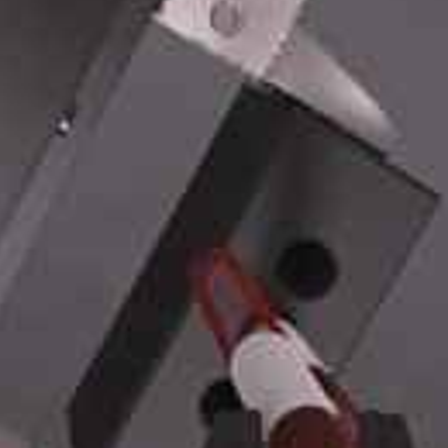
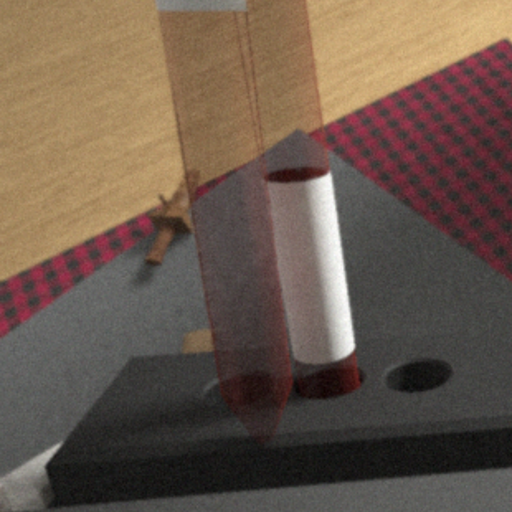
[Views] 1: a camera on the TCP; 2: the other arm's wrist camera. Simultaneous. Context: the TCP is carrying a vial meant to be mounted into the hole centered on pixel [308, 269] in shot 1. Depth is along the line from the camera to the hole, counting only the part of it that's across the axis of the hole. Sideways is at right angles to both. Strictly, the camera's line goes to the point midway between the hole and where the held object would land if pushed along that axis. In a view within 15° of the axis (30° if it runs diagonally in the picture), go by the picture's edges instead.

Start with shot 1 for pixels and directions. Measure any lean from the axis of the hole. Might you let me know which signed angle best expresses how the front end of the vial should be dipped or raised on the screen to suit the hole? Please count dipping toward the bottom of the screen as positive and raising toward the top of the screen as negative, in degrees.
+2.8°

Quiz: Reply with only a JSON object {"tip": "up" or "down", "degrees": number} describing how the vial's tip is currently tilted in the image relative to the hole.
{"tip": "up", "degrees": 2.8}

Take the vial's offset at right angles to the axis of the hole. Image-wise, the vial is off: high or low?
High
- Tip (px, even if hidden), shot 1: (209, 262)
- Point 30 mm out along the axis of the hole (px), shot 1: (353, 314)
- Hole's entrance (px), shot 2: (239, 387)
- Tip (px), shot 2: (264, 439)
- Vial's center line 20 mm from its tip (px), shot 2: (242, 289)
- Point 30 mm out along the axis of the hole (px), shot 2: (194, 178)
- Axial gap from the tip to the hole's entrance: 0.2 mm
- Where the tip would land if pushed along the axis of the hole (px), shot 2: (264, 440)
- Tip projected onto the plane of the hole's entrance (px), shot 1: (208, 262)

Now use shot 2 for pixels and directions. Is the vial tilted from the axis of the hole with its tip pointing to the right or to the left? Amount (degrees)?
Left, 2.8 deg

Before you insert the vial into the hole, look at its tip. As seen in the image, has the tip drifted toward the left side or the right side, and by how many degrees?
The left side, 2.8 degrees
